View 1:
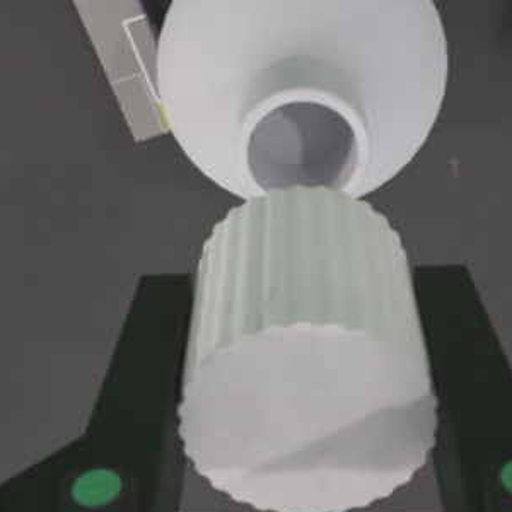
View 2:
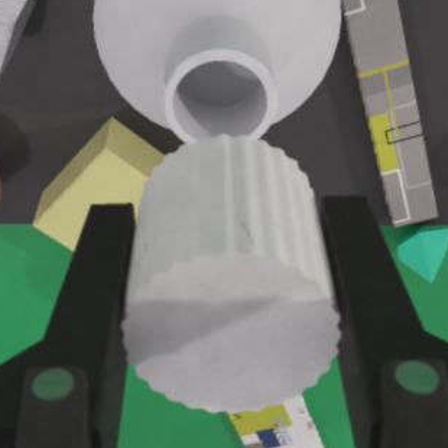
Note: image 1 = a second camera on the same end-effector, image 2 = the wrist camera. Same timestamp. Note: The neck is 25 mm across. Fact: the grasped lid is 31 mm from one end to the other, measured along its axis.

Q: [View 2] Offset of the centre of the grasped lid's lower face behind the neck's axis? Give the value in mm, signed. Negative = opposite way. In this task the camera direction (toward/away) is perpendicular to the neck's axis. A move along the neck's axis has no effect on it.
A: -1.0

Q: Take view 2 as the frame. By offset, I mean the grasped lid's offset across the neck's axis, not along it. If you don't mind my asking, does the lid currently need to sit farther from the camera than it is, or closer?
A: farther

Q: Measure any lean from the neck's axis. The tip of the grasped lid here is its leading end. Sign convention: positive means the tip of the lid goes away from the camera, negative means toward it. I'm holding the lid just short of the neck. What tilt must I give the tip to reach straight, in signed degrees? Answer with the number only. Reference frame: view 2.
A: -2

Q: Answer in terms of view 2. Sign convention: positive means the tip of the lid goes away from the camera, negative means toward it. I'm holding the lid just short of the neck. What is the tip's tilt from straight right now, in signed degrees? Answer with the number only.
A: 2

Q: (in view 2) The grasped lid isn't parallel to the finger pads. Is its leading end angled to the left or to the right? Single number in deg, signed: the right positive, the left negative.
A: 0
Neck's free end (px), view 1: (302, 154)
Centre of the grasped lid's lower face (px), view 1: (302, 277)
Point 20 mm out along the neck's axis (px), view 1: (303, 204)
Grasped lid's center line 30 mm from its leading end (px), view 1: (307, 421)
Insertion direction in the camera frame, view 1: [0.04, -0.53, 0.85]
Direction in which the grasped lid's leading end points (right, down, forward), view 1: [0.03, -0.56, 0.83]
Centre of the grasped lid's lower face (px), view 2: (226, 211)
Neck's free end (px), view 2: (219, 104)
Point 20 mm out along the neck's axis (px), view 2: (221, 152)
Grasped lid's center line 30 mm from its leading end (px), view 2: (230, 334)
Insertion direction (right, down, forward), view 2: [0.02, -0.58, 0.81]
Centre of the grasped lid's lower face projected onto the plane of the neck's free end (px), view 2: (221, 99)
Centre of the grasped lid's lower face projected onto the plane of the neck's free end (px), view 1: (300, 160)

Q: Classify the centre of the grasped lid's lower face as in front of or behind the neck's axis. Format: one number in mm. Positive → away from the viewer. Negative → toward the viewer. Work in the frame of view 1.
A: 1.0

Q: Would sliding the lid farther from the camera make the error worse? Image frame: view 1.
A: Yes
